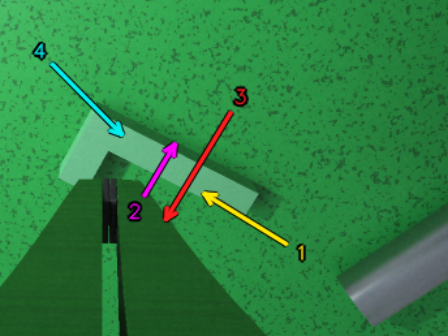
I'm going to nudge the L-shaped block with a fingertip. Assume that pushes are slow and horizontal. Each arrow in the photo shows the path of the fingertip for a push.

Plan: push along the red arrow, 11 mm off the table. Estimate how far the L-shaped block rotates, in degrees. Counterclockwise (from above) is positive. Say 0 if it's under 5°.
-47
